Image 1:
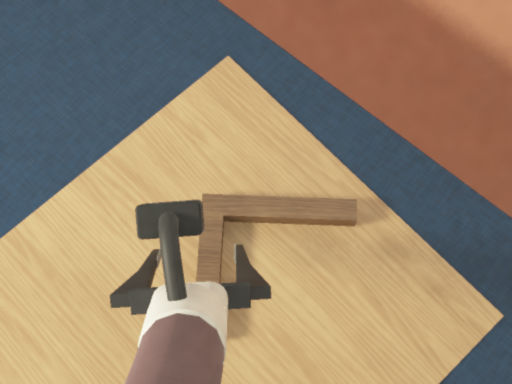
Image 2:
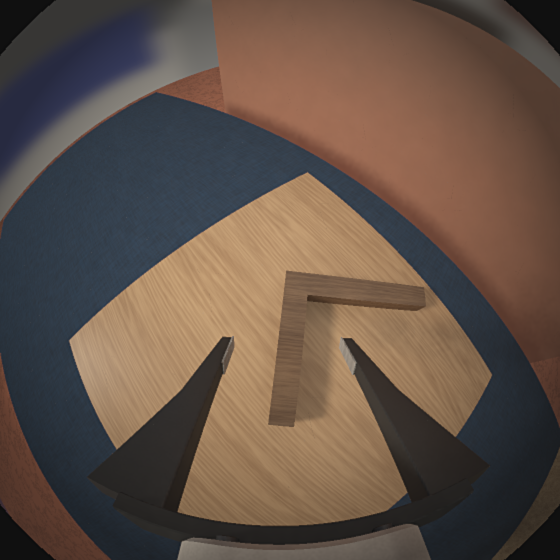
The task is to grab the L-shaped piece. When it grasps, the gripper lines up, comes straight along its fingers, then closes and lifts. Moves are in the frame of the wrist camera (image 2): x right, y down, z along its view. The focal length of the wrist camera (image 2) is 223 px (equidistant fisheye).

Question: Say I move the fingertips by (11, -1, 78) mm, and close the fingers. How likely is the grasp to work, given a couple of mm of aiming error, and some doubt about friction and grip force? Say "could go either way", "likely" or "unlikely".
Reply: likely

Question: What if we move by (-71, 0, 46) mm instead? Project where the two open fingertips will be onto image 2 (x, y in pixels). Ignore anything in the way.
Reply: (170, 323) and (243, 328)

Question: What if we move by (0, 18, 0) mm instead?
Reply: (235, 366) and (338, 366)

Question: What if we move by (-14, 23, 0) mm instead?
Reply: (216, 372) and (318, 374)

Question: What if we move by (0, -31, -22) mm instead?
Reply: (224, 296) and (351, 298)

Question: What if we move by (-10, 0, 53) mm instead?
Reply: (234, 325) and (312, 326)

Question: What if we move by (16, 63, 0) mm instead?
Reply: (261, 422) and (353, 418)

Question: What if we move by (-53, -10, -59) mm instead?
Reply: (104, 342) and (243, 361)

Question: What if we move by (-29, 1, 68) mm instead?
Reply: (219, 322) and (290, 324)
